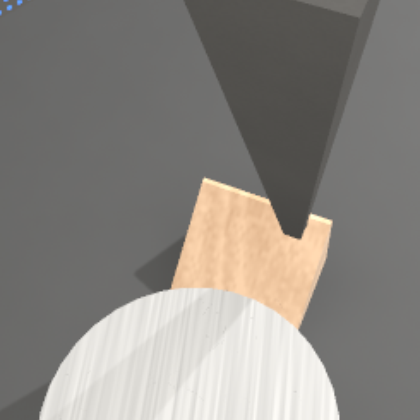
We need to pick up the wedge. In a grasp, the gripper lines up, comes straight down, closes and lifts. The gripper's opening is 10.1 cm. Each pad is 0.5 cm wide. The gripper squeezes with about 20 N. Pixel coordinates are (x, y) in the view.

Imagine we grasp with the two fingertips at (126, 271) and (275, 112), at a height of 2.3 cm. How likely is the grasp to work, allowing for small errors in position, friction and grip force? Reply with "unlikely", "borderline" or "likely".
unlikely
